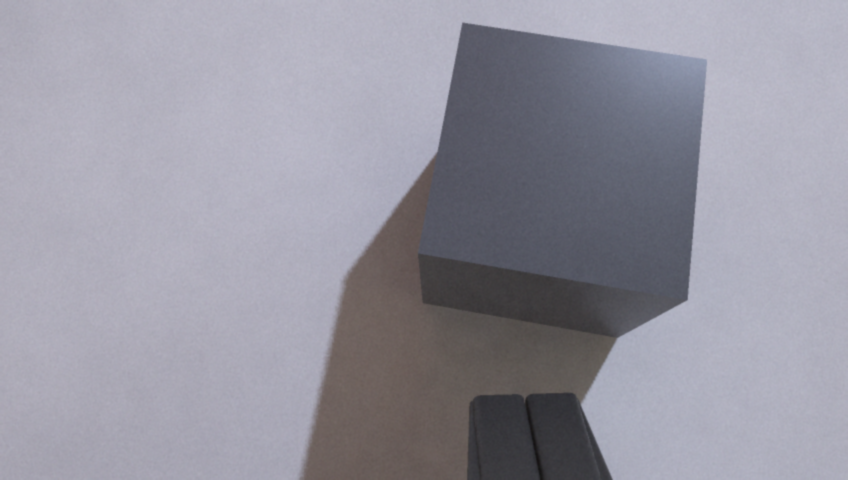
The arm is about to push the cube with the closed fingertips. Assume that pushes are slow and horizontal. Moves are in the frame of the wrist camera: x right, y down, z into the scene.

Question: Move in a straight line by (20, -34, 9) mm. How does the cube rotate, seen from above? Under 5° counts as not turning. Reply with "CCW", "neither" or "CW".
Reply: CCW

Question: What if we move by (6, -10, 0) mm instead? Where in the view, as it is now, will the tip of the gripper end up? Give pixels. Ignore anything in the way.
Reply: (554, 376)

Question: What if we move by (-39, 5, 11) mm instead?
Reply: (327, 432)

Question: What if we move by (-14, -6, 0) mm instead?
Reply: (449, 396)
